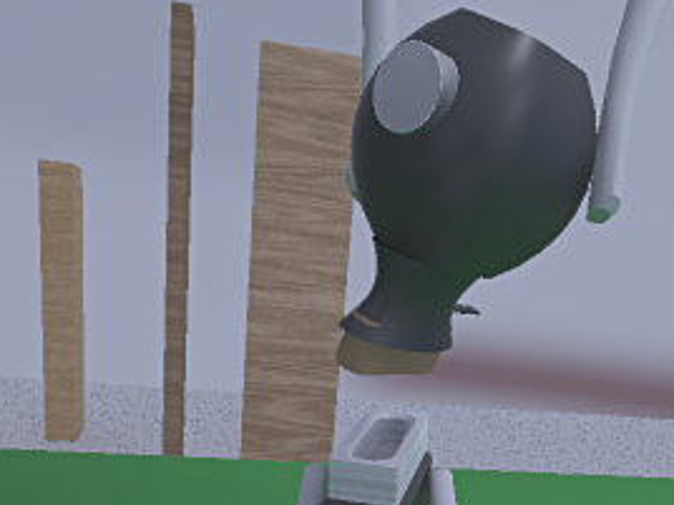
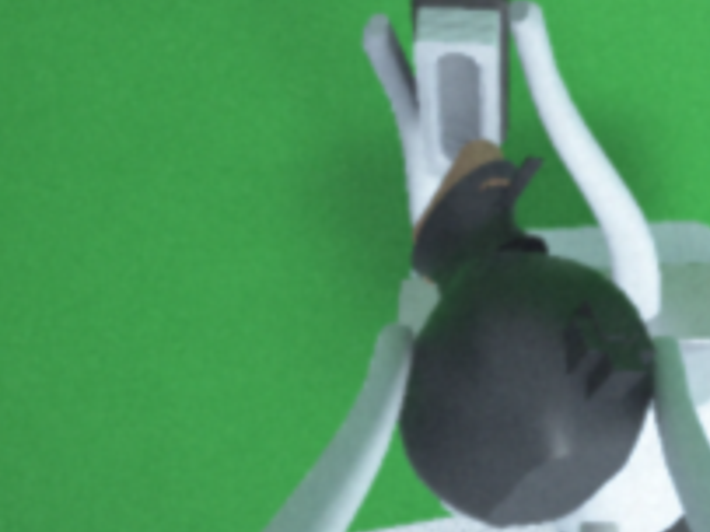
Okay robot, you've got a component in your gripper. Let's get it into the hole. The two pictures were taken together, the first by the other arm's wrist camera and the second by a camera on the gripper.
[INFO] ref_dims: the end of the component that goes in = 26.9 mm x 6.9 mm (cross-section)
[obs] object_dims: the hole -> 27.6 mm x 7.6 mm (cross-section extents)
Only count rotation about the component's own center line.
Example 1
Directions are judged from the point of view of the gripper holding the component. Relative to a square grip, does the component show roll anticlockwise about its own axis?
No
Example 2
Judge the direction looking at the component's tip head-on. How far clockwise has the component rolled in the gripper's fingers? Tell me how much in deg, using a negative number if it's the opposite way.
-27.6
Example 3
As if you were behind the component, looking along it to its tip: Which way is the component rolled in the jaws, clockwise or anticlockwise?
Clockwise
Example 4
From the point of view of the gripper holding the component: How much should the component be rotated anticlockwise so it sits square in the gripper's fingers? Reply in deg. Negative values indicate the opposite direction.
27.6
